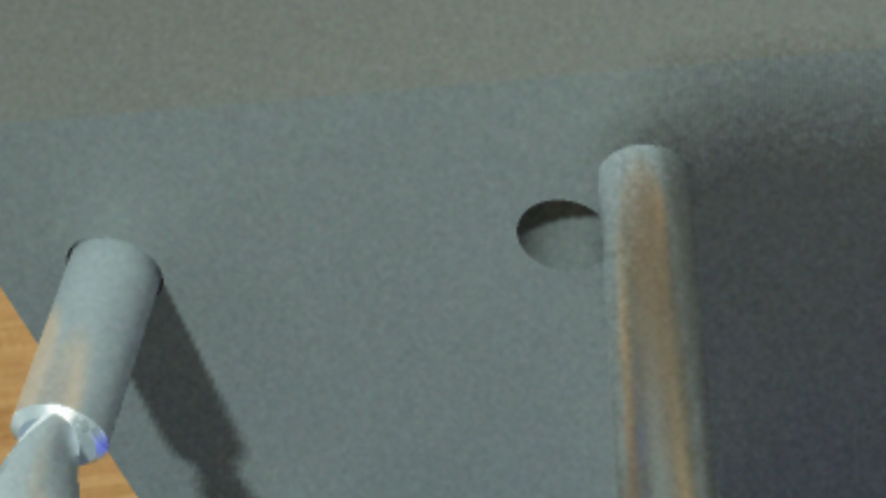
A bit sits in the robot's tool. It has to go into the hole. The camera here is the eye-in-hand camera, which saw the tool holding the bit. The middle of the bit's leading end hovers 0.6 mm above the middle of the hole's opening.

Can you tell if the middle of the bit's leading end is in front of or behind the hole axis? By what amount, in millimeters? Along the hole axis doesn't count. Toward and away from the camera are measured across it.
in front, 7 mm

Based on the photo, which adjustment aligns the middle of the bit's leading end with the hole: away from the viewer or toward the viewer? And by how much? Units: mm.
away, 7 mm
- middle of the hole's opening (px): [564, 236]
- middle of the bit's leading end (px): [643, 168]
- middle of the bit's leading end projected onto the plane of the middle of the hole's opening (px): [644, 162]

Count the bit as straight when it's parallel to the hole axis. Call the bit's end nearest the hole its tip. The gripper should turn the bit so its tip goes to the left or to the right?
So the tip goes to the right.

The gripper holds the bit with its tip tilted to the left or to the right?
The tip is tilted to the left.

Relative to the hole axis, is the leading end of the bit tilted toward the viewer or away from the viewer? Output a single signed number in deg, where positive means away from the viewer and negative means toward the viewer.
-8

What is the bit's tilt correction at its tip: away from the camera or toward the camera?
The tip needs 8° away from the camera.
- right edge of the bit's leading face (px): [680, 170]
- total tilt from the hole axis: 11°
